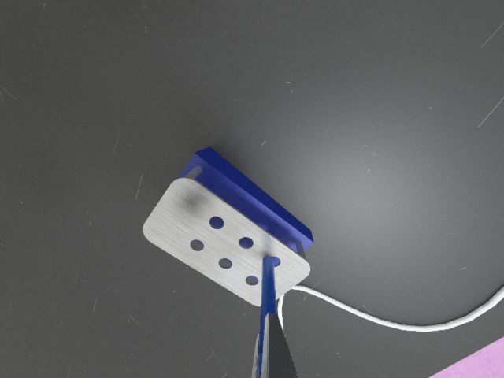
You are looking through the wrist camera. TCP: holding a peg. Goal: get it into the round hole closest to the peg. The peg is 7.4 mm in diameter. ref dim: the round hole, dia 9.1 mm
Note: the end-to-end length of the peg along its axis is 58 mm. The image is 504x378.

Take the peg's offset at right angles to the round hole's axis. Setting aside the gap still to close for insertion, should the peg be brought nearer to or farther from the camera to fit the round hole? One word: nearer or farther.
farther
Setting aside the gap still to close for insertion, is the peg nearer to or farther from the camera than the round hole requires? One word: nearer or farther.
nearer
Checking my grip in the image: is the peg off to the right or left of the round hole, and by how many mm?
Left, 3 mm
